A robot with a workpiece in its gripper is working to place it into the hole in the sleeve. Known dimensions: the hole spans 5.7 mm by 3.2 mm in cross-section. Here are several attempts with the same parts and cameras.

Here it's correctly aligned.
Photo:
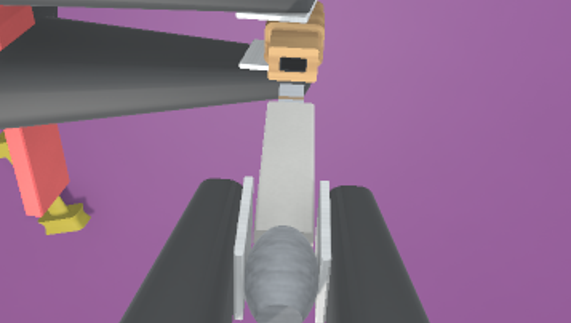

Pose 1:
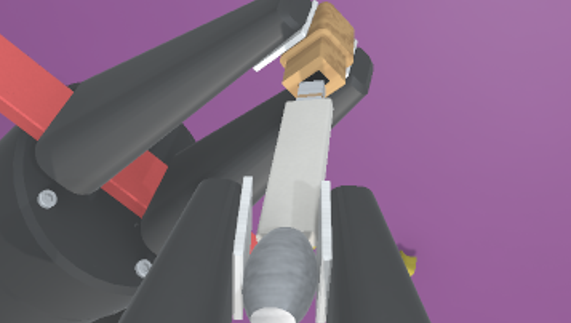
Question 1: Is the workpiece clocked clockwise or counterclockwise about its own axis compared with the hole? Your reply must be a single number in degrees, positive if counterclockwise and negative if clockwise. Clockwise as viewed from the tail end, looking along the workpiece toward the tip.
-31.1

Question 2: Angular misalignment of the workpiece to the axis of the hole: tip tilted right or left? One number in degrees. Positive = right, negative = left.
1.3

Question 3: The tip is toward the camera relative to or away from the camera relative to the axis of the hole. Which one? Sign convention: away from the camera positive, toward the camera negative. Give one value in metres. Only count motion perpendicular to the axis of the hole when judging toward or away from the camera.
0.0000

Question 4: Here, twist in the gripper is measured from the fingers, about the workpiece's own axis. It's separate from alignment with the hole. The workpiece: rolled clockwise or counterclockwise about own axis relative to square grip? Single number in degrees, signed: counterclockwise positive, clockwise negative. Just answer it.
12.8
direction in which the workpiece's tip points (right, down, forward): [0.11, -0.51, 0.85]
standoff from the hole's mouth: 0.0014 m

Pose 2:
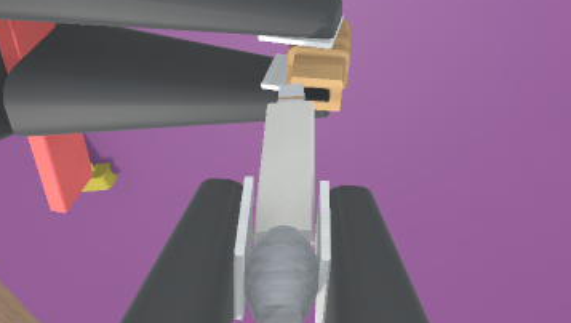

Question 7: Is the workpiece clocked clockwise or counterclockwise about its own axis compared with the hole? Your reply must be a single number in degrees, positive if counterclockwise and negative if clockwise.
7.5

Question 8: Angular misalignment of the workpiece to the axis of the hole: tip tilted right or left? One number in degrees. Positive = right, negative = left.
-2.1

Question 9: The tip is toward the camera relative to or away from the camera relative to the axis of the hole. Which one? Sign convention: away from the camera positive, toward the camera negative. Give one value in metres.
-0.0032

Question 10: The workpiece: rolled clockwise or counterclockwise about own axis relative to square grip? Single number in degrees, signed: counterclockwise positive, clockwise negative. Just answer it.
7.5
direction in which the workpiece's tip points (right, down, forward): [0.02, -0.49, 0.87]
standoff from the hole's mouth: 0.0033 m

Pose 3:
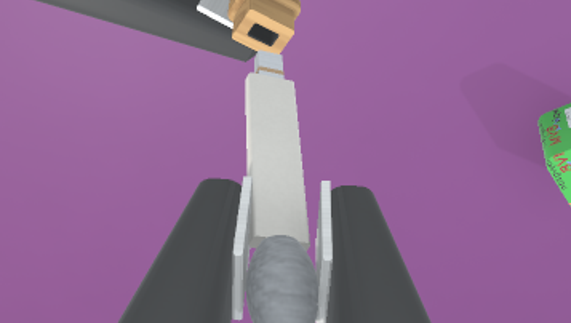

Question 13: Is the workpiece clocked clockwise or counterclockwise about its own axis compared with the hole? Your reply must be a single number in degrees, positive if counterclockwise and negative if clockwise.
11.9

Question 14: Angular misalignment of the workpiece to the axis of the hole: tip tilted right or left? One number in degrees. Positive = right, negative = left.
-3.6

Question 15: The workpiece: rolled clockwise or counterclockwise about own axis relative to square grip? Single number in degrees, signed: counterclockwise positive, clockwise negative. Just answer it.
-17.3
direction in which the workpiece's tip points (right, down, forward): [-0.08, -0.67, 0.74]
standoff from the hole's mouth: 0.0085 m

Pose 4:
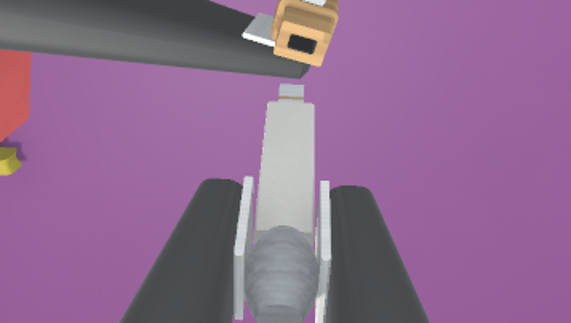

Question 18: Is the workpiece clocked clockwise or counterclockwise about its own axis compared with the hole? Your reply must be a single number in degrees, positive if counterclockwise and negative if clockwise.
13.0

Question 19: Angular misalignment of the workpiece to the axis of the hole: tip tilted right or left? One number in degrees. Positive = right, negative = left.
-2.1

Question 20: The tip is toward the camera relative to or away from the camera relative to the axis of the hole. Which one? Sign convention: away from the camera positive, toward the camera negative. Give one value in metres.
0.0058

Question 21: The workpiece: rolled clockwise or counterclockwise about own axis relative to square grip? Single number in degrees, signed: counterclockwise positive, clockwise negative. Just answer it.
0.0
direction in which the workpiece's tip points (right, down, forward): [0.02, -0.49, 0.87]
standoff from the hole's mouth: 0.0103 m

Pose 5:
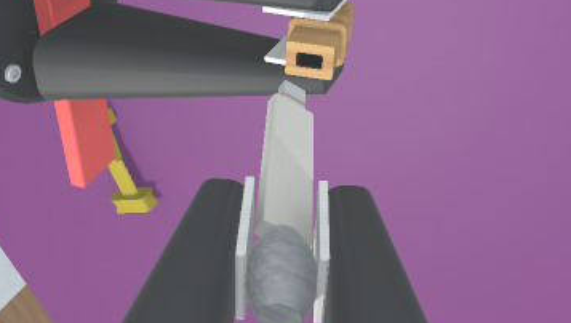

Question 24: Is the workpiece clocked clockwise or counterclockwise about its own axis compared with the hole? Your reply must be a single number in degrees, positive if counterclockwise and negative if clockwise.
-30.5

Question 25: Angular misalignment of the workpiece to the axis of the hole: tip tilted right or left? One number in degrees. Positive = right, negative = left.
-9.8

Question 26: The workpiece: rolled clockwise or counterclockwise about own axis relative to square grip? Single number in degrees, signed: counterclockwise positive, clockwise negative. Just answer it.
-30.5
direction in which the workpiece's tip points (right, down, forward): [0.02, -0.49, 0.87]
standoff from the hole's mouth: 0.0138 m
